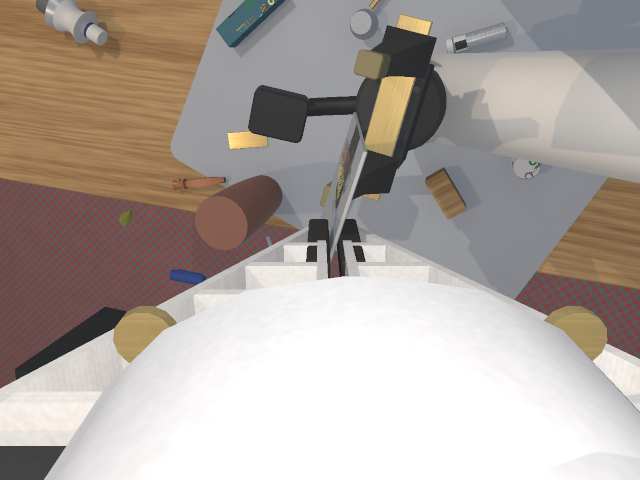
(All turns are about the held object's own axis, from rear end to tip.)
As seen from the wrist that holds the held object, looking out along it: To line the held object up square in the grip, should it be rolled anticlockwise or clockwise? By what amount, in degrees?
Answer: 17° anticlockwise
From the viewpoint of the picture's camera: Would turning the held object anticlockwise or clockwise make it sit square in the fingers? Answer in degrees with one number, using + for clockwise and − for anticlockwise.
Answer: -17
